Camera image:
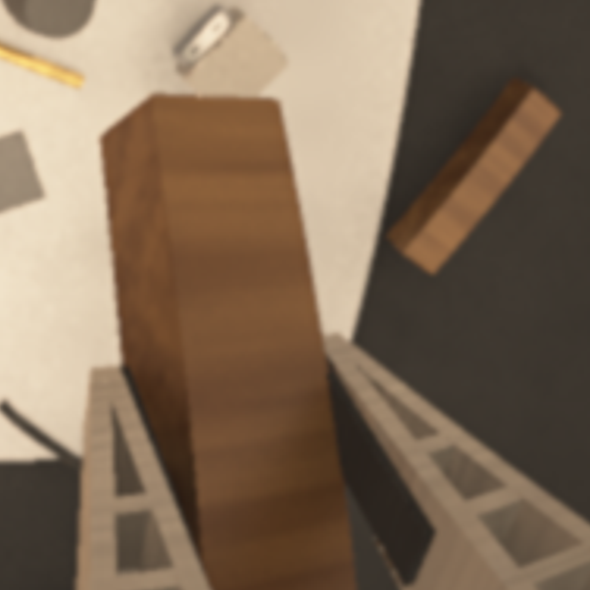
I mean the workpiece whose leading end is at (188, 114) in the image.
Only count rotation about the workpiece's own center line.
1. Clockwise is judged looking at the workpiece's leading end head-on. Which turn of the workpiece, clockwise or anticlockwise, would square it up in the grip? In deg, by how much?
17° clockwise
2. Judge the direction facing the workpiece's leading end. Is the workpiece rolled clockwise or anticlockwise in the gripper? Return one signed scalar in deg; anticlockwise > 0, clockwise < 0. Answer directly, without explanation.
17
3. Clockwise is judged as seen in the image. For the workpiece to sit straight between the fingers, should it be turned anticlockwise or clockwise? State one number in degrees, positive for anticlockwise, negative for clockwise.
17
